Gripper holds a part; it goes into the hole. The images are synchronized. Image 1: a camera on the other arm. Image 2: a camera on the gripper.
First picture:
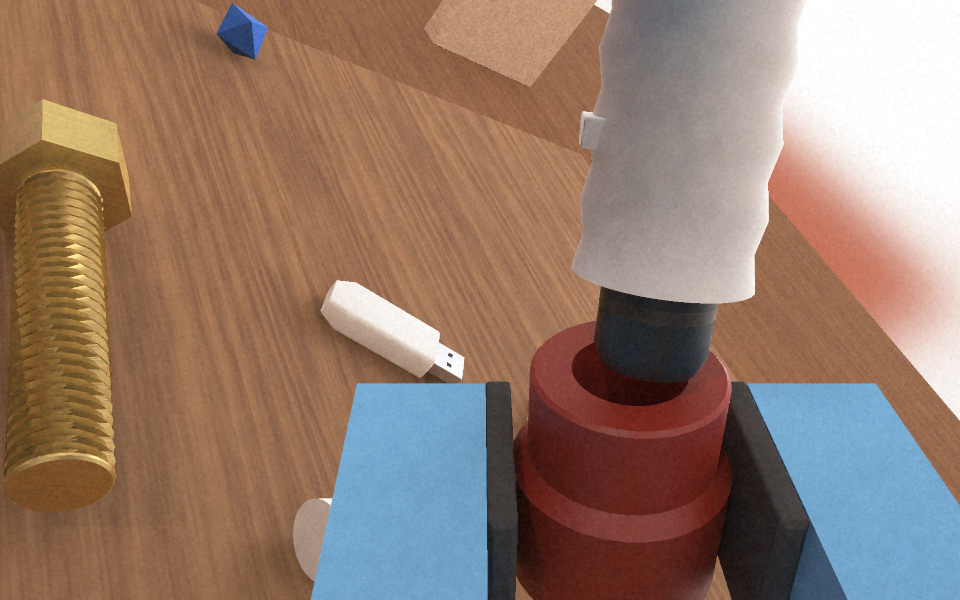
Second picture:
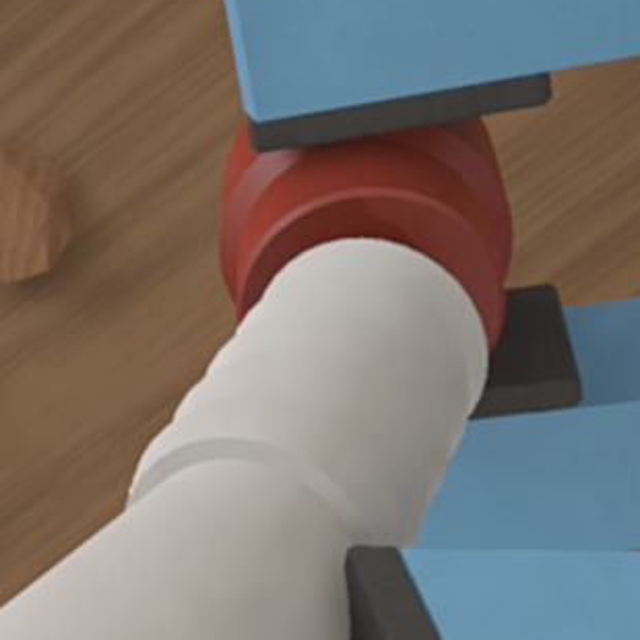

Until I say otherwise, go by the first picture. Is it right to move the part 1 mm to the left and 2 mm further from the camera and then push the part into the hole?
No. Swing the part's tail end 2° to the left and 15° nearer to the camera, pivoting on its tip. Then make that move, and guide it straight in.

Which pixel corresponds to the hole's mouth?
[629, 370]

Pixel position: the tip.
[647, 364]

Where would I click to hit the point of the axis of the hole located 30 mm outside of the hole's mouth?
[668, 20]

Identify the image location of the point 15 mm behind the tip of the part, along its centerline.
[675, 190]

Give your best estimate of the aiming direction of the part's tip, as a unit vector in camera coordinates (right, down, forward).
[-0.09, 0.95, 0.28]

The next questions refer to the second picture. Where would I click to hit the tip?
[394, 304]

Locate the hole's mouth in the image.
[368, 310]

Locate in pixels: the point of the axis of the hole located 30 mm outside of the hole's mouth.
[388, 560]

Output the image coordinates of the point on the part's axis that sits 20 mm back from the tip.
[317, 436]

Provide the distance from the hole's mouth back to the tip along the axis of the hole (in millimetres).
2

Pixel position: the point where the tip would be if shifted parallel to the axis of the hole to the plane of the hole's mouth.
[393, 291]

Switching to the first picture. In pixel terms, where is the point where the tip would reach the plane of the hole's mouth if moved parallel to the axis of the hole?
[645, 382]
